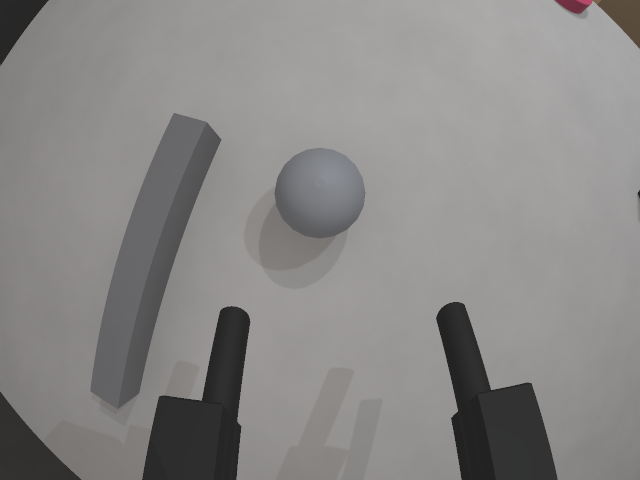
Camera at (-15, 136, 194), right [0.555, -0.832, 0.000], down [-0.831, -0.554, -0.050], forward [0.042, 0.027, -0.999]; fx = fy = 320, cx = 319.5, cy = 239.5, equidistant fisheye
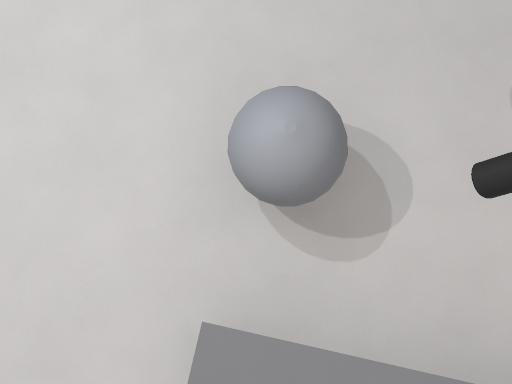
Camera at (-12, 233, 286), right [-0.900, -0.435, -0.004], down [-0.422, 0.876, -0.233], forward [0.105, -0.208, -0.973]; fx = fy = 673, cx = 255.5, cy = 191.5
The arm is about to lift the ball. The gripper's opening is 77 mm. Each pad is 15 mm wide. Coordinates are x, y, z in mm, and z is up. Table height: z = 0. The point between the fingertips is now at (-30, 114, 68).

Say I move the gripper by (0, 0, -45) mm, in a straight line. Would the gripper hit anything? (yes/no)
no

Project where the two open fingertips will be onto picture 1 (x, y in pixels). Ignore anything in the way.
(267, 301) and (408, 298)

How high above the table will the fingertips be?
23 mm

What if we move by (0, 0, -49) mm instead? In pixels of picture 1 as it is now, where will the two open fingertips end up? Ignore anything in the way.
(268, 300) and (406, 298)

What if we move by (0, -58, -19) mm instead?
(361, 374) and (502, 359)

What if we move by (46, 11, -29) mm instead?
(294, 215) and (445, 215)

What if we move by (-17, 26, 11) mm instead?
(168, 315) and (367, 319)

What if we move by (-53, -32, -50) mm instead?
(268, 400) and (397, 398)

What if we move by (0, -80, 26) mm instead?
(424, 441) and (577, 403)

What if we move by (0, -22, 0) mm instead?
(295, 346) and (474, 337)

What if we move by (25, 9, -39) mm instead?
(276, 253) and (422, 251)
